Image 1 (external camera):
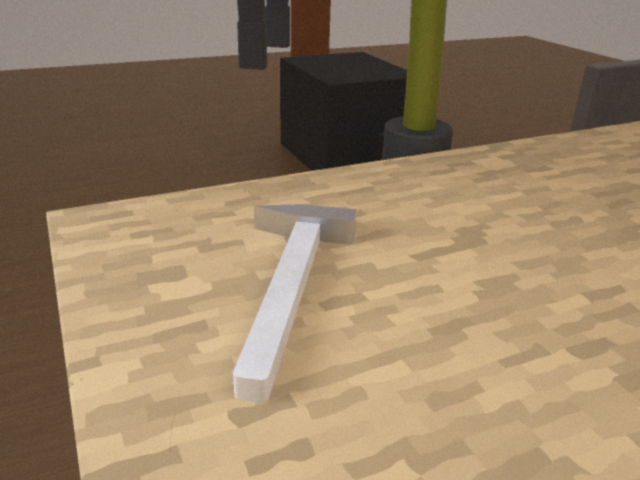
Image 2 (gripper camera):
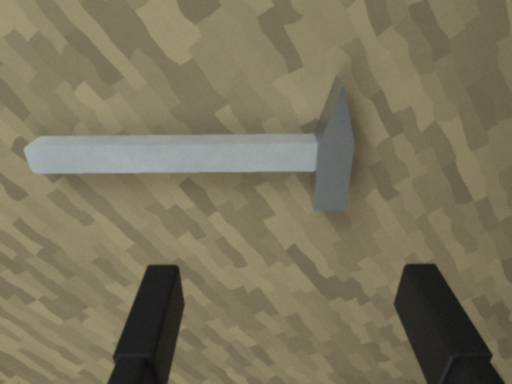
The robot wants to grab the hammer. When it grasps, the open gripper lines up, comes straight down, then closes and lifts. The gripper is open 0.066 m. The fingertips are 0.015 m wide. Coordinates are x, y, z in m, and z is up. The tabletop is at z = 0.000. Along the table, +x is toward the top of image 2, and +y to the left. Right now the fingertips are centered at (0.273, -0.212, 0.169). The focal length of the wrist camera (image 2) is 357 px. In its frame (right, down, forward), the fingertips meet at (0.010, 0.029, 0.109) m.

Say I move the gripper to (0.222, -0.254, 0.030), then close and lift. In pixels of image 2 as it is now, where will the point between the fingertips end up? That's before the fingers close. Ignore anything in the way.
(330, 194)

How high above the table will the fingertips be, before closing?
0.030 m

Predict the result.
The fingers miss it, and close on air.

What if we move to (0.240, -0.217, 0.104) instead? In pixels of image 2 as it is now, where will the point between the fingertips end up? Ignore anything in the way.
(286, 237)

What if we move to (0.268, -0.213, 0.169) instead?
(295, 296)

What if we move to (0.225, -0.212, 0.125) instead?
(277, 289)

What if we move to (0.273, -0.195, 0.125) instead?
(242, 206)

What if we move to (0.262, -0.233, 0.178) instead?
(361, 332)

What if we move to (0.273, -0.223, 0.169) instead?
(327, 285)

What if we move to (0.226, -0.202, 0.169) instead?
(259, 376)
